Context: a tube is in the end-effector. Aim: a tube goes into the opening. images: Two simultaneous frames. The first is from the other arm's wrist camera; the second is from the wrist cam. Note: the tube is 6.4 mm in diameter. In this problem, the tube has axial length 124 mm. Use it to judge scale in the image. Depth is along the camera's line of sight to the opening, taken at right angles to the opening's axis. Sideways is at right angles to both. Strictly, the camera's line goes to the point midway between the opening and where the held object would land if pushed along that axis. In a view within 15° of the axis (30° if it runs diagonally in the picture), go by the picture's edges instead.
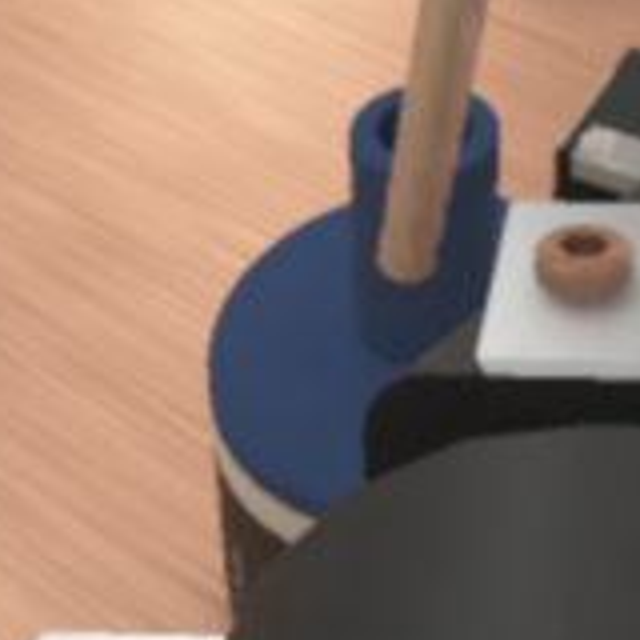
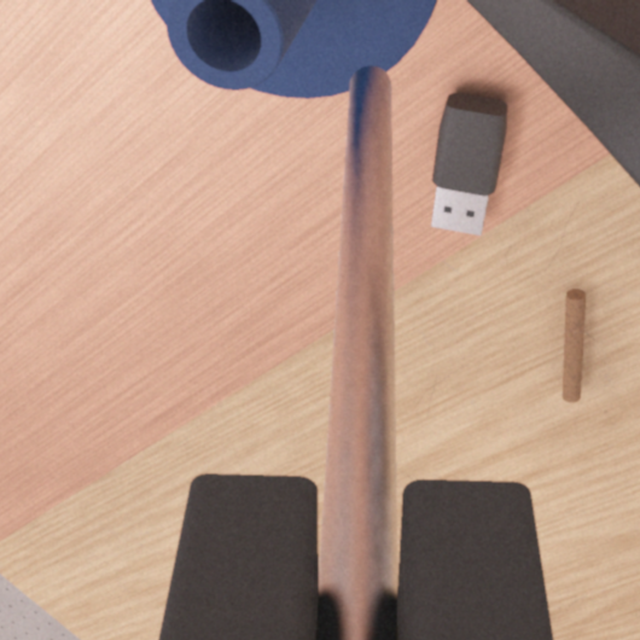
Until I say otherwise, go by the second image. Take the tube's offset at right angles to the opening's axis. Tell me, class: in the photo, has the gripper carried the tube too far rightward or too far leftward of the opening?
It has carried it too far rightward.
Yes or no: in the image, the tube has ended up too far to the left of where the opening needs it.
No
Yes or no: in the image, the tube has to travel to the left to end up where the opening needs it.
Yes
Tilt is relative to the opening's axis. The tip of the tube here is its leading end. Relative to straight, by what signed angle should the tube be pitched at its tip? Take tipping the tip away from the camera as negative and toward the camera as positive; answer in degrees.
+10.1°
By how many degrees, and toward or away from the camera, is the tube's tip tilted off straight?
10.1 degrees, away from the camera.
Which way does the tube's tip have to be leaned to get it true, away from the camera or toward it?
Toward
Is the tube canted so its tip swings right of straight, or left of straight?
Left
